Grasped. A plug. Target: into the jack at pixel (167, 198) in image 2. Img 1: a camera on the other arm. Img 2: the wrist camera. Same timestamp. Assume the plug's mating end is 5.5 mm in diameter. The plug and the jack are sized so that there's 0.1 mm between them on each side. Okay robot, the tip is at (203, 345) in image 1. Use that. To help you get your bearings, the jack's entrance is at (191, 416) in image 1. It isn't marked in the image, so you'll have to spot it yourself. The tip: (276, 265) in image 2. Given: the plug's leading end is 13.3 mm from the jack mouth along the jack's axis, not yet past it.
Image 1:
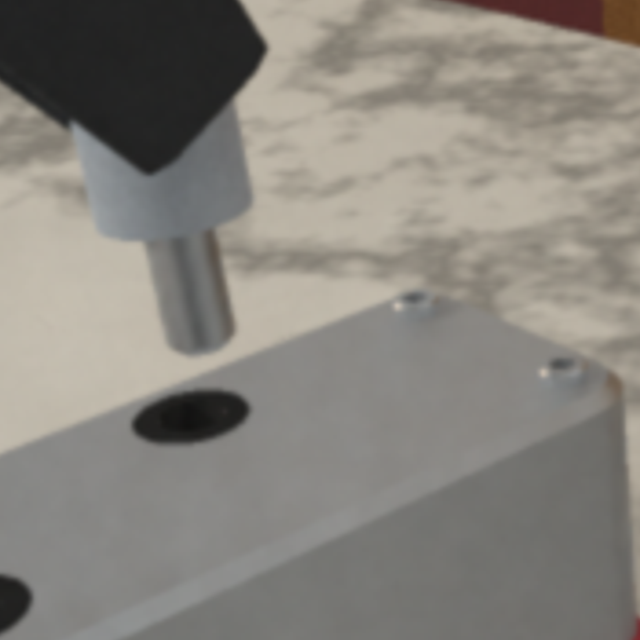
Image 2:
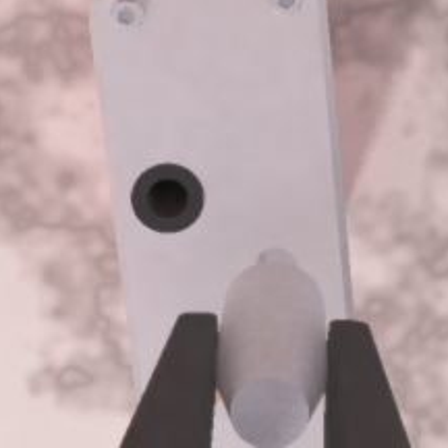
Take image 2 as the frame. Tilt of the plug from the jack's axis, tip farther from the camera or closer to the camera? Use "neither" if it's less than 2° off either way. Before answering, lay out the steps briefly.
If it were straight, the plug would be seen about 25° from end-on
It's seen about 26° from end-on
Its back end leans 26 - 25 = 1° farther from the camera, so its tip points closer to the camera
Final answer: neither
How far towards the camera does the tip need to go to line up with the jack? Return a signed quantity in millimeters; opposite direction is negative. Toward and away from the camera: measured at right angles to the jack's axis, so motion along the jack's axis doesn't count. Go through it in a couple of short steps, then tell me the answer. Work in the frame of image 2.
Image 2: tip at (276, 265), jack at (167, 198)
Image 1: tip at (203, 345), jack at (191, 416)
Let g be the gap along the axis, d the offset away from image 2's camera, and s the offset to the right in image 2
s ≈ 14.8 mm
In image 2 it looks 5.9 mm out along the axis: 0.38 g + 0.92 d - 0.12 s = 5.9
In image 1 it looks 5.3 mm out along the axis: 0.9 g - 0.14 d - 0.42 s = 5.3
Solving: g = 13.2 mm, d = 2.9 mm
Final answer: 2.9
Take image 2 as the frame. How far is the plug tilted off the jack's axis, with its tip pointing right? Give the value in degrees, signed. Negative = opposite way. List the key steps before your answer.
Tip at (276, 265)
30 mm back along its center line: (269, 406)
If it were straight, that would be at (285, 401)
The difference has a component of 15.9 px left
At about 10.12 px/mm, that's 15.9 / 10.12 = 1.6 mm
Its back end leans asin(1.6 / 30) = 3° that way, so its tip points right
Final answer: 3
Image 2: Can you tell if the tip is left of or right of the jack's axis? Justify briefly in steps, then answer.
Tip at (276, 265), jack at (167, 198)
Gap along the axis ≈ 13.3 mm
Pushed straight in, it lands at (273, 222)
Its miss has a component of 106.4 px right
Scale that way ≈ 7.2 px/mm
Offset = 106.4 / 7.2 = 14.8 mm
Final answer: right
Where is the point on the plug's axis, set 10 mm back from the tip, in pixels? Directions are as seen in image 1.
(177, 224)
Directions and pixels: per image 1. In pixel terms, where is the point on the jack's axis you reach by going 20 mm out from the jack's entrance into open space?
(153, 202)
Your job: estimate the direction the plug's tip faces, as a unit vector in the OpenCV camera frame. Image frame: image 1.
[0.12, 0.90, 0.42]
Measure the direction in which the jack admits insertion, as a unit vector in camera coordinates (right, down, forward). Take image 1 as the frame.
[0.07, 0.89, 0.46]
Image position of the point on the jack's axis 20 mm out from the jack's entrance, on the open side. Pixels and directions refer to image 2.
(156, 262)
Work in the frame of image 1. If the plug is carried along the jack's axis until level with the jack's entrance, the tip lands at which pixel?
(228, 493)
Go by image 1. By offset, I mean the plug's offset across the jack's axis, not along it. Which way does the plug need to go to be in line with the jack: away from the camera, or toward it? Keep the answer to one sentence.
It needs to go away from the camera.
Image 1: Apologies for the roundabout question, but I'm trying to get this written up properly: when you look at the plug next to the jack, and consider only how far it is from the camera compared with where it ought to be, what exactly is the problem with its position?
It's too close to the camera
